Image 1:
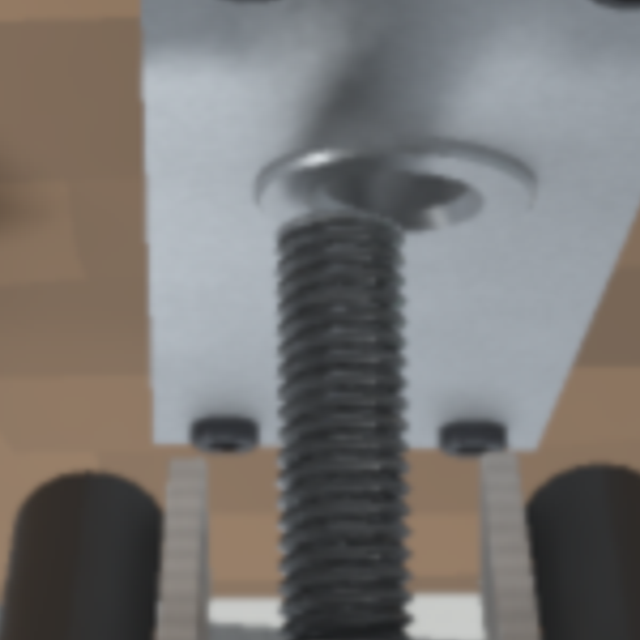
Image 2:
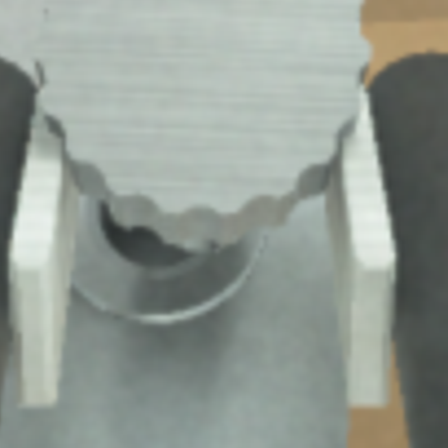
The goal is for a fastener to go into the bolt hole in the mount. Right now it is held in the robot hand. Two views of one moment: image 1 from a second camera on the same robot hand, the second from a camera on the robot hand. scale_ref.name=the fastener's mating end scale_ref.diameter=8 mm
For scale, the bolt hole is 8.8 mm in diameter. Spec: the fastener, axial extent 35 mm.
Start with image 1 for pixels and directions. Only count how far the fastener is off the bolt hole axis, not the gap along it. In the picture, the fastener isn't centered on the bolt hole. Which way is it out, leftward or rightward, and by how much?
Leftward, 3 mm

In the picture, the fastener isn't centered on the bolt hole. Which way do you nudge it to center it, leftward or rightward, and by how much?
Rightward, 3 mm
